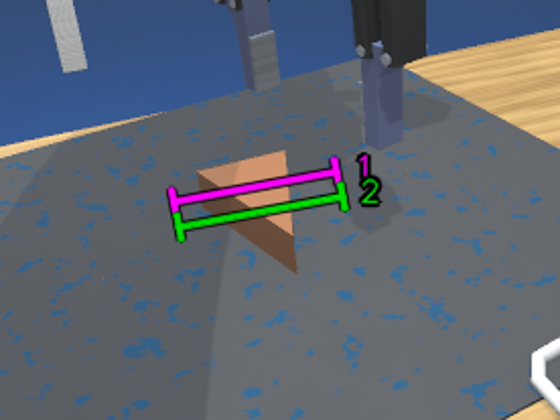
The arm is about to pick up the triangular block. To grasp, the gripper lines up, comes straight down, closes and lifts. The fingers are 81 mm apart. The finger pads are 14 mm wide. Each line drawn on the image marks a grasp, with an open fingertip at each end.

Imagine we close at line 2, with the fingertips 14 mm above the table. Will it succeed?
Yes.
